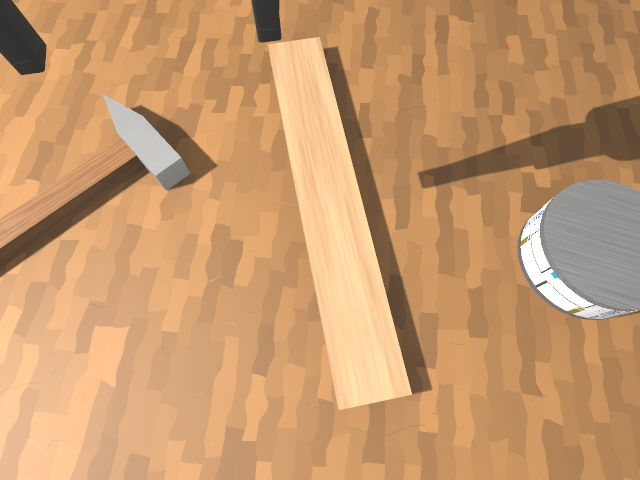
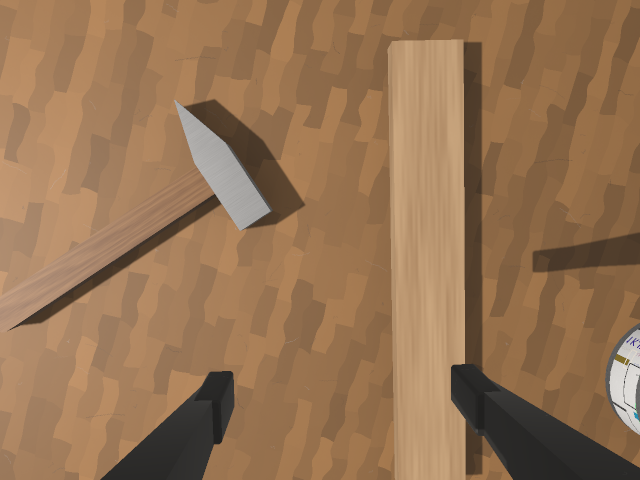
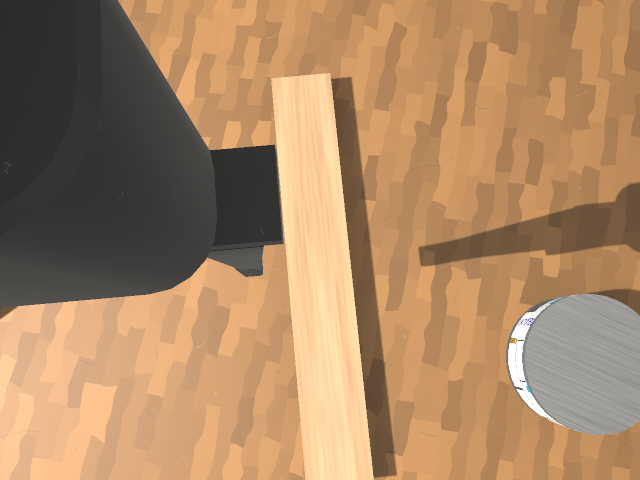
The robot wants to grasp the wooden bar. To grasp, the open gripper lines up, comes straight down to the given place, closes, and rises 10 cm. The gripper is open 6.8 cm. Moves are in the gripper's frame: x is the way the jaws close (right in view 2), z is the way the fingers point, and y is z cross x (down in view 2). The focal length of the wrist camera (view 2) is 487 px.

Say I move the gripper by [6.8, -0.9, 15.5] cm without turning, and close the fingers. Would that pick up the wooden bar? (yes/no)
yes

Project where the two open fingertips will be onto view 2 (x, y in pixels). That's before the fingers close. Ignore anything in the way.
[378, 278] and [484, 275]

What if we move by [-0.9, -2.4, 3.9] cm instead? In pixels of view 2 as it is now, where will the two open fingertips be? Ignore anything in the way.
[223, 291] and [398, 286]

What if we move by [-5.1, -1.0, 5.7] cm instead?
[133, 319] and [293, 315]

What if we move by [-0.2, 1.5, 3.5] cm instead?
[243, 393] and [418, 388]

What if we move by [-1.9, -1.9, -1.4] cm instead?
[158, 344] and [400, 338]

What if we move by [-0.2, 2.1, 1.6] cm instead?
[238, 432] and [432, 426]

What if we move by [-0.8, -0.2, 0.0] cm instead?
[209, 384] and [426, 377]

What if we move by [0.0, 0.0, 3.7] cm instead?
[248, 353] and [422, 348]

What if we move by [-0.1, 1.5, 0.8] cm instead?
[237, 425] and [442, 419]
